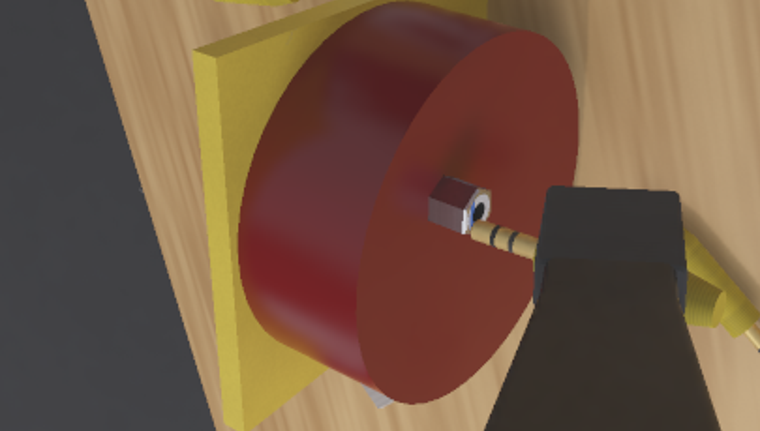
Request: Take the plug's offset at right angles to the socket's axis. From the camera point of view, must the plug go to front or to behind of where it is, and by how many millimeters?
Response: To behind, 15 mm

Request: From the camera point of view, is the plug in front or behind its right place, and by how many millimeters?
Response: In front, 15 mm

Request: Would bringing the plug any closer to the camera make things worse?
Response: Yes

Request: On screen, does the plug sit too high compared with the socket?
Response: No

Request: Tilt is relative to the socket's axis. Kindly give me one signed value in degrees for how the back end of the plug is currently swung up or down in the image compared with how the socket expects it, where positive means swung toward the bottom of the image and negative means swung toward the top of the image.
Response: -2°

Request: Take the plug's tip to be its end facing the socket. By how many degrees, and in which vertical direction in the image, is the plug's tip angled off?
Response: 2° down

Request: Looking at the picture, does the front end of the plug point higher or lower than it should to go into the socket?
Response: lower

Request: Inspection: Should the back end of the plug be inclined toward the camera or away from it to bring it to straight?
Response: The back end should be inclined 2° away from the camera.

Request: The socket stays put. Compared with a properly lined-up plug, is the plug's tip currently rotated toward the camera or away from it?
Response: The tip is rotated 2° away from the camera.

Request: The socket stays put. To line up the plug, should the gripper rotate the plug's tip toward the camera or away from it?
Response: Rotate the tip 2° toward the camera.
